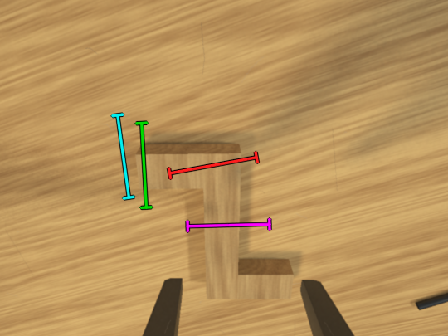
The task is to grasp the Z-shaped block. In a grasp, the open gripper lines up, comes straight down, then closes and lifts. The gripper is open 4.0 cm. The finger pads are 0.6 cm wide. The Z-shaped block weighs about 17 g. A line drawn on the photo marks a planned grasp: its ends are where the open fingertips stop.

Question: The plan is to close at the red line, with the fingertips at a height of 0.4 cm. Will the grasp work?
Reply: No.
